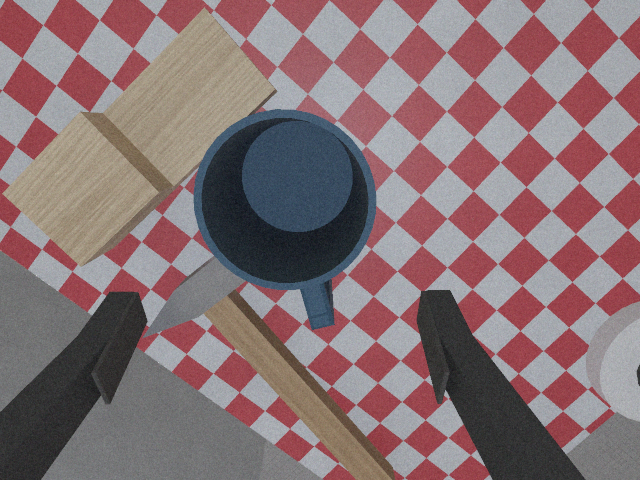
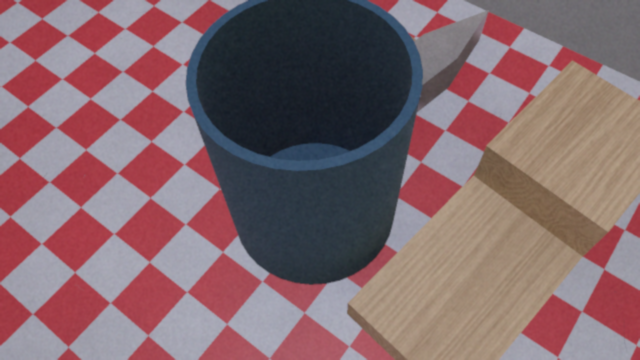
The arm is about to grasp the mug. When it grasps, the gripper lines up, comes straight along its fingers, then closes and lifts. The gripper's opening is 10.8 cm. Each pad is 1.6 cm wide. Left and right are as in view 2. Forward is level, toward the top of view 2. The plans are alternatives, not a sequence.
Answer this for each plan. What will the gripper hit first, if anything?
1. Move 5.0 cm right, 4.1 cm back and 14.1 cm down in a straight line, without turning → The mug
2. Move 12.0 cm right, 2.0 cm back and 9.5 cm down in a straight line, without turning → The mug
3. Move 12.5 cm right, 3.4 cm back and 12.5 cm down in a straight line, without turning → The mug
